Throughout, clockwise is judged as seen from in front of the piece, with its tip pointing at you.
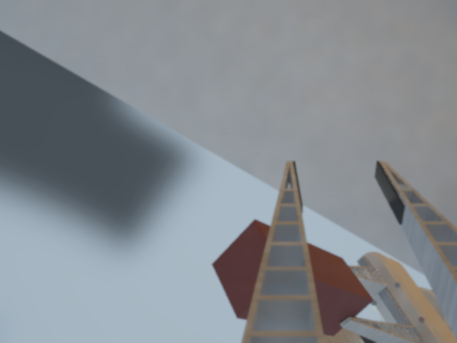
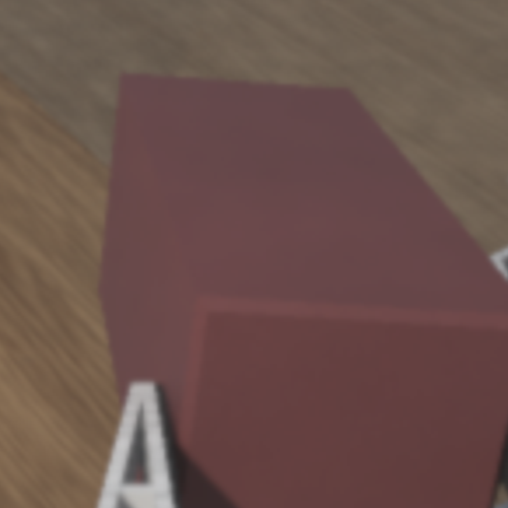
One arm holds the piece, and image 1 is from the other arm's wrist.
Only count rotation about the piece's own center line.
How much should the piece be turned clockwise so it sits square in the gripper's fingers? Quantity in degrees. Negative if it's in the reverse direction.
5
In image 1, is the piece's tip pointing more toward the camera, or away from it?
Toward
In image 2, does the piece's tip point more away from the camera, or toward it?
Away
